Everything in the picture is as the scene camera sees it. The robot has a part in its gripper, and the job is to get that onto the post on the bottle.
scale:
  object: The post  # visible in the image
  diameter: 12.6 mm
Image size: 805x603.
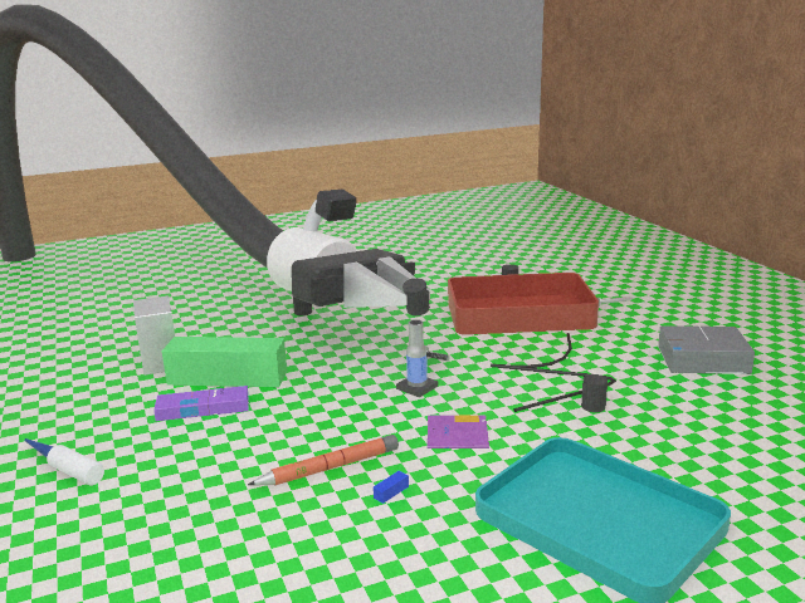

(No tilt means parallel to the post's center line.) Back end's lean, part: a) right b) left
b

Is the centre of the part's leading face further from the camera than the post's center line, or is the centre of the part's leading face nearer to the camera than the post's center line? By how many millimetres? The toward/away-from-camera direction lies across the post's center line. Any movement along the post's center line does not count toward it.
Unclear from this view: somewhere between 9.0 mm nearer and 3.0 mm further. I'd look again from closer, or from another side.

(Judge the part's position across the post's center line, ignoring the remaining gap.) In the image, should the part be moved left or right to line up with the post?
Left

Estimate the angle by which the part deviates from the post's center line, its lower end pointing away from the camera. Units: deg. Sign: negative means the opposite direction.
16.2

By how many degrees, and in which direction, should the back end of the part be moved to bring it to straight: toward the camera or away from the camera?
16.2°, away from the camera
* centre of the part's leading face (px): (418, 308)
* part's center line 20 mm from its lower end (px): (415, 289)
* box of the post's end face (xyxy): [408, 319, 423, 325]
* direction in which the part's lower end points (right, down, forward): [0.14, 0.78, 0.61]
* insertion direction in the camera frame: [0.03, 0.93, 0.37]
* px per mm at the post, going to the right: 1.2
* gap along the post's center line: 12.5 mm
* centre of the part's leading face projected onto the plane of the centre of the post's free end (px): (418, 322)
